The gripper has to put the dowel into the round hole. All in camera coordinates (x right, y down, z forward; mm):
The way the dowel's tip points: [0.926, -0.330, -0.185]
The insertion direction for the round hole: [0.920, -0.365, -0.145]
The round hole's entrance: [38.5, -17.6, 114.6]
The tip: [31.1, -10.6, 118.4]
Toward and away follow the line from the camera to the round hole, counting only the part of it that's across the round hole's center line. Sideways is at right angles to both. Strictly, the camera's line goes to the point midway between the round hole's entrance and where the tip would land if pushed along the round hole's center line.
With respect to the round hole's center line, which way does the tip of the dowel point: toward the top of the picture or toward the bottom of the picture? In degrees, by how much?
2.0° down
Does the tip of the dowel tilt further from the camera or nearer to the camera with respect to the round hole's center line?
Nearer
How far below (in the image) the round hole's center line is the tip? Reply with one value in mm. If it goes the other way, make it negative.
+3.8
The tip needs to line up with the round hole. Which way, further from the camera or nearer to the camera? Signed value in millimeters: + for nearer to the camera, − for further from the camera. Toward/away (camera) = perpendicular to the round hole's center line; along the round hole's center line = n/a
+2.3
